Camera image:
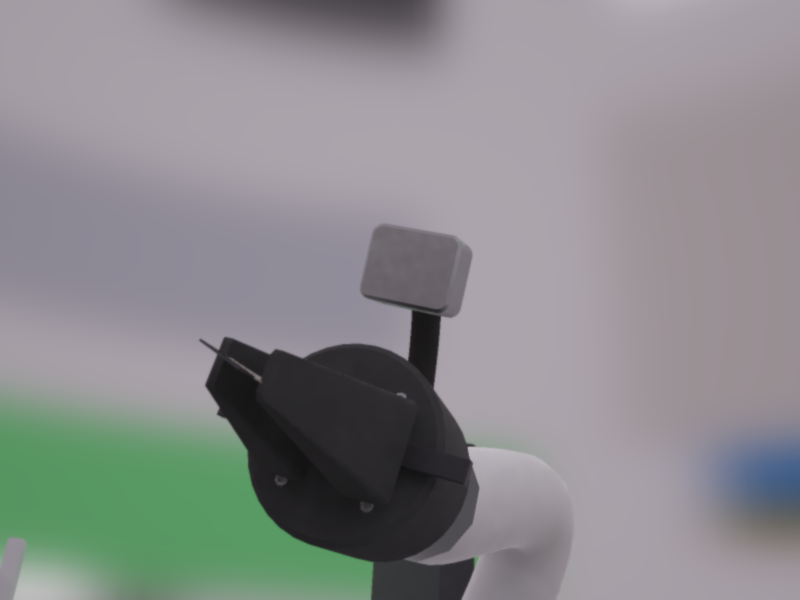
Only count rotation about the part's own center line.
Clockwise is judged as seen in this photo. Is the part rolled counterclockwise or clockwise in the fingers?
Clockwise

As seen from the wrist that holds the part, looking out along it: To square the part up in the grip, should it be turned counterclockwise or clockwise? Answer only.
Clockwise
